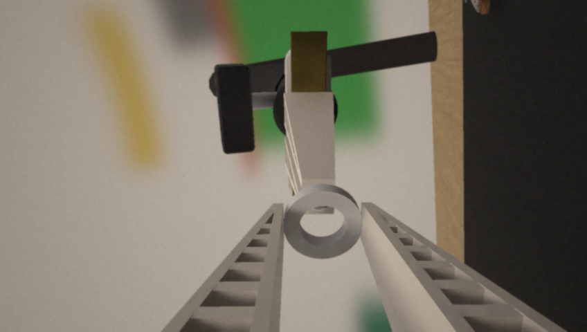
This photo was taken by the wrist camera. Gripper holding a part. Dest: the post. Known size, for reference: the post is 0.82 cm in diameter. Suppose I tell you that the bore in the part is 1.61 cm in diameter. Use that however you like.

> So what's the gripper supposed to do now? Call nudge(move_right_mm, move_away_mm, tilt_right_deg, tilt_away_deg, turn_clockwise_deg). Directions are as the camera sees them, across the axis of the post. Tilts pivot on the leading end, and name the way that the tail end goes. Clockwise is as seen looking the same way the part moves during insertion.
nudge(-0.3, -2.1, 0, 0, 0)
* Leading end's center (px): (321, 217)
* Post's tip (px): (318, 204)
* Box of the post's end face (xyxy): [312, 198, 324, 209]
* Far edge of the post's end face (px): (319, 209)
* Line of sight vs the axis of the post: 29°
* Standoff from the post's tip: 0.0062 m
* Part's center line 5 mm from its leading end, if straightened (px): (322, 225)
